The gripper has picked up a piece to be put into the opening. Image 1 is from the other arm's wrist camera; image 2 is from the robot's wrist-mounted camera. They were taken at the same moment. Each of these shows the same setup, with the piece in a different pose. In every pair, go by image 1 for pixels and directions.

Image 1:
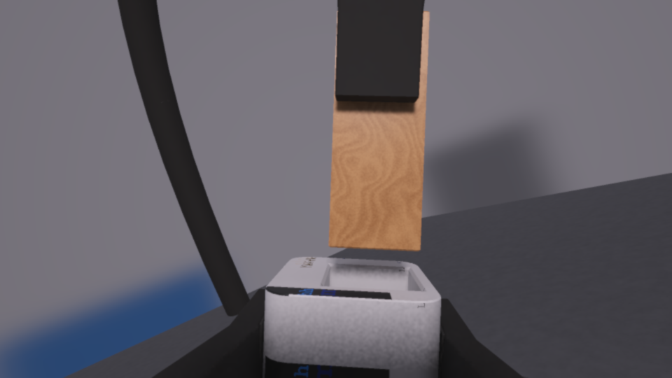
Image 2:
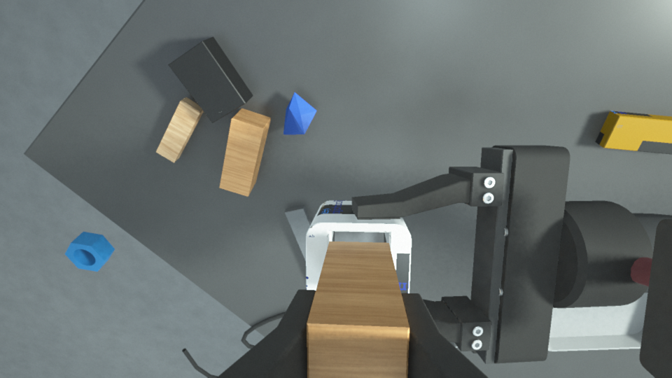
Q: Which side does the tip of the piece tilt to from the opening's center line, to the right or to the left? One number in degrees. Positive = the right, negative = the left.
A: 0

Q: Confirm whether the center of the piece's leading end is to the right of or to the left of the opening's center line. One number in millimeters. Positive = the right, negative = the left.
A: 0.0

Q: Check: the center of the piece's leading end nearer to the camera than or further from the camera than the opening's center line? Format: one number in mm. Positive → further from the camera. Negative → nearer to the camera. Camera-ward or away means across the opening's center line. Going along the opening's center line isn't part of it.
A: 0.0

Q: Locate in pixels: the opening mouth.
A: [370, 275]

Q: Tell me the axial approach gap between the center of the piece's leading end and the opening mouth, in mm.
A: 11.2

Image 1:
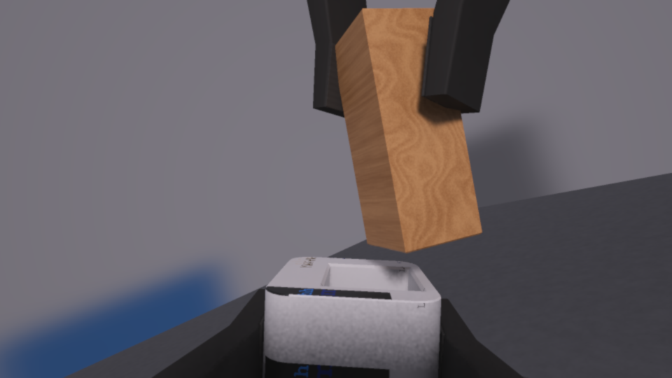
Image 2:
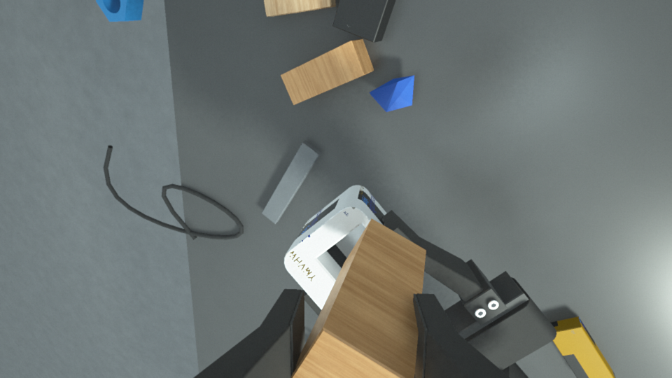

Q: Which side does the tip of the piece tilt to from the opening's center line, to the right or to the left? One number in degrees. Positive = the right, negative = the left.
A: 12

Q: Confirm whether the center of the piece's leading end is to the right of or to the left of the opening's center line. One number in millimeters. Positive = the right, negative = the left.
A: 16.1

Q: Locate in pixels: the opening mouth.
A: [370, 275]

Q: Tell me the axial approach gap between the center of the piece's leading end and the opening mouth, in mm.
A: 12.9

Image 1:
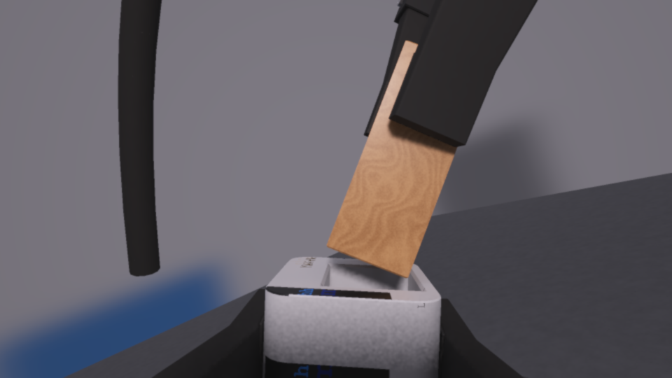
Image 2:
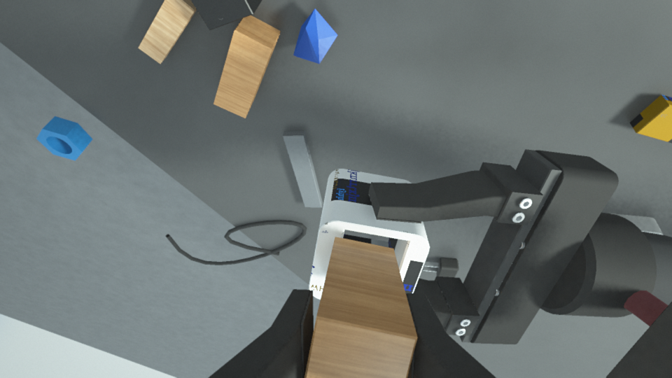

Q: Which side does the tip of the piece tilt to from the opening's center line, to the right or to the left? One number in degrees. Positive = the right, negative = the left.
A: -19

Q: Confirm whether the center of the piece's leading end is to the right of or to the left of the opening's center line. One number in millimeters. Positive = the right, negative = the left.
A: -2.3

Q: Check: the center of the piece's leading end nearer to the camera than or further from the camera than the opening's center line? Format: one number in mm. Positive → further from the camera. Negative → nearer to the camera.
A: 5.0

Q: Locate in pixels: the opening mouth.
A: [370, 275]

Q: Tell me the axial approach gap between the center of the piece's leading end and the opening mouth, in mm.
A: 5.2

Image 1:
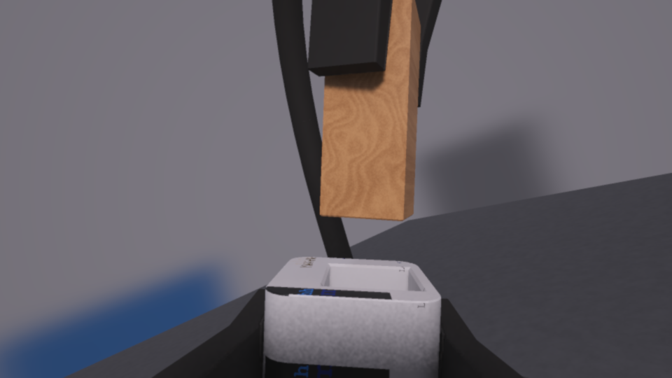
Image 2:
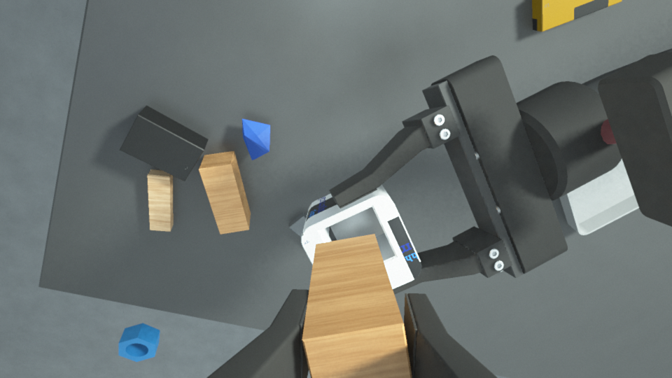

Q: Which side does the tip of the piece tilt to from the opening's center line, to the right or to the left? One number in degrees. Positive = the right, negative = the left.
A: 0

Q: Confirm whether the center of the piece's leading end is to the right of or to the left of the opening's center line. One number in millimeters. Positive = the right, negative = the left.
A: -1.1

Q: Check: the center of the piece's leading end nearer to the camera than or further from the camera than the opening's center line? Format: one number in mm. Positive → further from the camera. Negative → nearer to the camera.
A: 5.7

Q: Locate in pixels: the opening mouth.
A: [370, 275]

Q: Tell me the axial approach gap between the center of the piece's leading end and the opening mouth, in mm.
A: 19.7

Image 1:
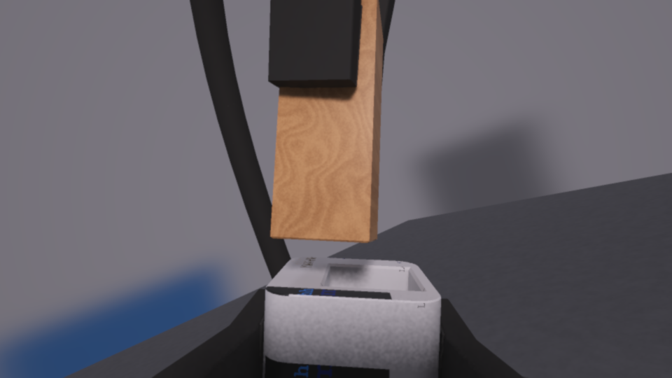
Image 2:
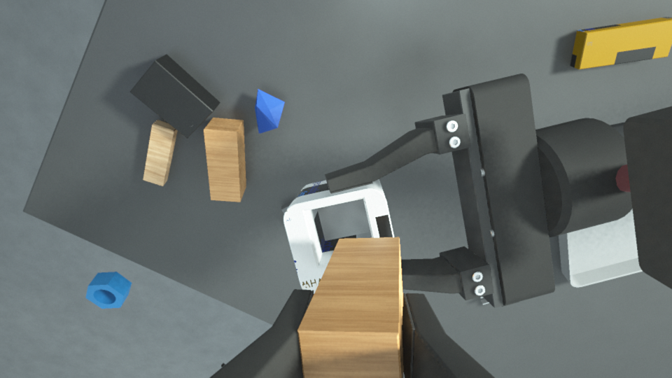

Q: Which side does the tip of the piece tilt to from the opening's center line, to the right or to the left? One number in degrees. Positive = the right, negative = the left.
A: 0

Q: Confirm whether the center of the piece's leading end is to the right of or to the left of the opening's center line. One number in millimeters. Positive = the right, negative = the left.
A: -13.9

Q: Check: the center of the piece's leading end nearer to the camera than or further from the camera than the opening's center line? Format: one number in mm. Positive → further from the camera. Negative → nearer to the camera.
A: -12.1

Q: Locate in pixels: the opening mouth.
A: [370, 275]

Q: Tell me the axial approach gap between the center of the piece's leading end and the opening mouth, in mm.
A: 13.5

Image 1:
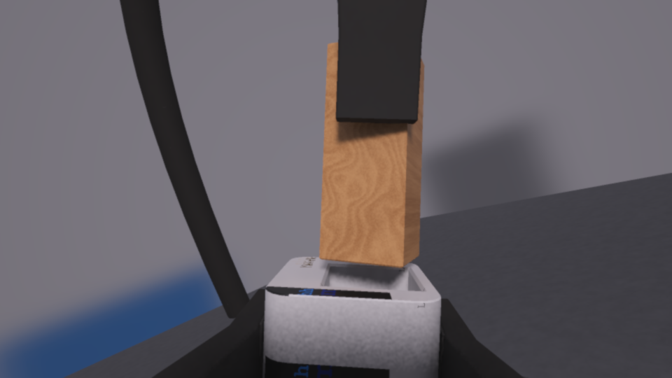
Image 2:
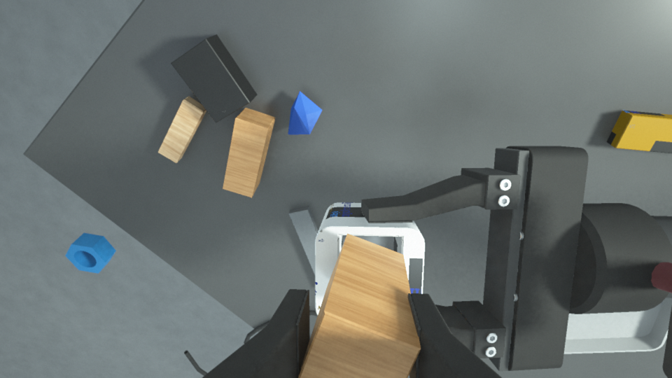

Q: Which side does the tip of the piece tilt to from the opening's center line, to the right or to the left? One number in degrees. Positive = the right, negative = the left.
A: 0

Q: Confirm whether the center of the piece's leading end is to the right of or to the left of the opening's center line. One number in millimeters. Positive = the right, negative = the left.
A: 0.2

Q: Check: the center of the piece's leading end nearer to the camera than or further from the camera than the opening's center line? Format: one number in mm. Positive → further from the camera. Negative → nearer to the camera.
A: 2.5

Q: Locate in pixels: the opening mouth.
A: [370, 275]

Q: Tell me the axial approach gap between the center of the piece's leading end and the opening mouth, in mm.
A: 5.4
